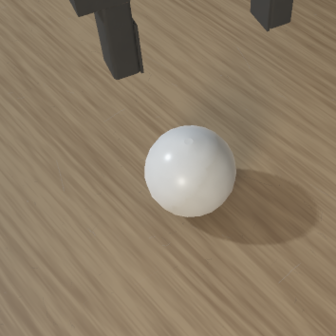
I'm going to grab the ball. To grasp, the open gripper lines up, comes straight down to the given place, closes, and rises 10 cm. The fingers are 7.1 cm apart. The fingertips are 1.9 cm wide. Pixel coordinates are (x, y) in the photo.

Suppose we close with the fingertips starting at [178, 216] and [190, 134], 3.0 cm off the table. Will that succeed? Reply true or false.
true
